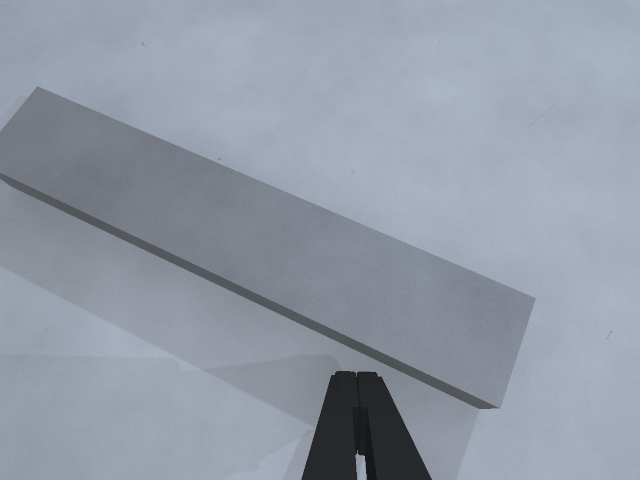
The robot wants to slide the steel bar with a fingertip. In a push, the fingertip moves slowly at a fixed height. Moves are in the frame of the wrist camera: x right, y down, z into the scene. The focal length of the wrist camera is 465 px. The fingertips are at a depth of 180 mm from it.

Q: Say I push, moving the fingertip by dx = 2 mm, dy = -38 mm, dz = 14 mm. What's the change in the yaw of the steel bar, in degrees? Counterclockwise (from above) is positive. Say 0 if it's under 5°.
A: 13
